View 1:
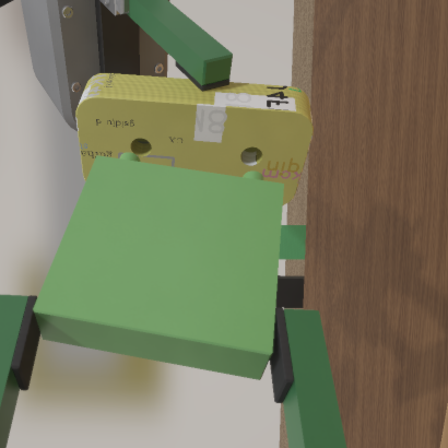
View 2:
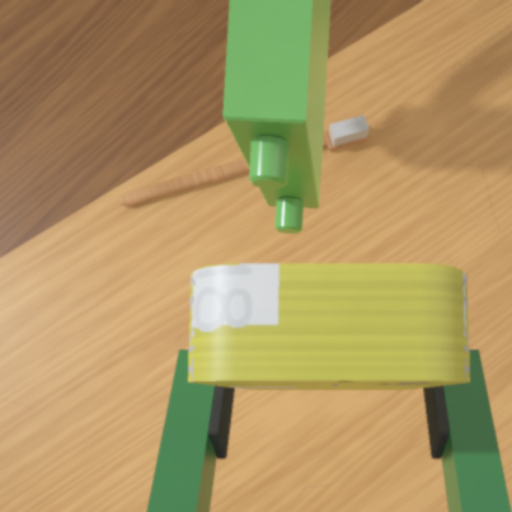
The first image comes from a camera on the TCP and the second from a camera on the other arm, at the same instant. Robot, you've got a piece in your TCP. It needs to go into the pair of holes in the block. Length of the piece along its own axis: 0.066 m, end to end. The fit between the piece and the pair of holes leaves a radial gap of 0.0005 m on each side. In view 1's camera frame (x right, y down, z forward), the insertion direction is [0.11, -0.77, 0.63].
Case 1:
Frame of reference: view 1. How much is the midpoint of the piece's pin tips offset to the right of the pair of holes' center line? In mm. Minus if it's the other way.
-0.9
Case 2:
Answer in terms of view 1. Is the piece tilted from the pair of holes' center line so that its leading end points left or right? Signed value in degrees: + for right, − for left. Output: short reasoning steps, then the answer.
Leading end at (191,168)
50 mm back along its center line: (161,293)
If it were straight, that would be at (177,288)
The difference has a component of 15.3 px left
At about 3.88 px/mm, that's 15.3 / 3.88 = 3.9 mm
Its back end leans asin(3.9 / 50) = 4° that way, so its leading end points right
Answer: 4
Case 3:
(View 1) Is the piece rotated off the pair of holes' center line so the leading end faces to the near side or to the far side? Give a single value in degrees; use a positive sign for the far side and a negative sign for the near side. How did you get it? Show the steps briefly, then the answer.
If it were straight, the piece would be seen about 37° from end-on
It's seen about 40° from end-on
Its back end leans 40 - 37 = 3° to the far side, so its leading end points to the near side
Answer: -3
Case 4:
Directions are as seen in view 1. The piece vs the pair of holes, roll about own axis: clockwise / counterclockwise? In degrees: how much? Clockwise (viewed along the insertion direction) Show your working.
Across its leading end, its midline runs from (120,158) to (263,179)
Matched to the pair of holes, that would run from (120,159) to (263,178)
So it's rolled about 1° clockwise
Answer: clockwise, 1°
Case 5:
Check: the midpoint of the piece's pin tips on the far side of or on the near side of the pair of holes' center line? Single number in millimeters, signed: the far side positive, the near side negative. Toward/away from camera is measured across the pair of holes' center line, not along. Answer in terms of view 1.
-8.1
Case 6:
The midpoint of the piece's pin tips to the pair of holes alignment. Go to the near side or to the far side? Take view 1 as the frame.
far side
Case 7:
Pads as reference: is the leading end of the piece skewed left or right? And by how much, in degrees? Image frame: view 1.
right, 9°
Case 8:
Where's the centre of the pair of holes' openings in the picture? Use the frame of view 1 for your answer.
(195,151)
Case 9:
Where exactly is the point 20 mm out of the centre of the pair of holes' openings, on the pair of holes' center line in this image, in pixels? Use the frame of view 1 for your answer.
(192,187)
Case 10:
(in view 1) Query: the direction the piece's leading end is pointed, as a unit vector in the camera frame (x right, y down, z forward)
[0.19, -0.79, 0.58]
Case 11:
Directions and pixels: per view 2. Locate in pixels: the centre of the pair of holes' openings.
(318,310)
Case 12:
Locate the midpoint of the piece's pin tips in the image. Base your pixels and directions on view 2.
(279,211)
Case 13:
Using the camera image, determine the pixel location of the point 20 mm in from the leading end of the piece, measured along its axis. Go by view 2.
(285,117)
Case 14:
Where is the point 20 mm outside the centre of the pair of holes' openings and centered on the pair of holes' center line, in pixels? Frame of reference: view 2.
(318,217)
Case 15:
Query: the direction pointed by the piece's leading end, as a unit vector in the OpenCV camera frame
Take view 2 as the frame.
[-0.06, 1.00, -0.02]
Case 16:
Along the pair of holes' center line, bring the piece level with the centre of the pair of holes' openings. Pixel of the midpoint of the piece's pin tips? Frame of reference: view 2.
(279,309)
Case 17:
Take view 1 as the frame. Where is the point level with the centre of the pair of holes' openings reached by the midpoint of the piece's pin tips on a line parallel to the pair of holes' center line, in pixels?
(195,131)
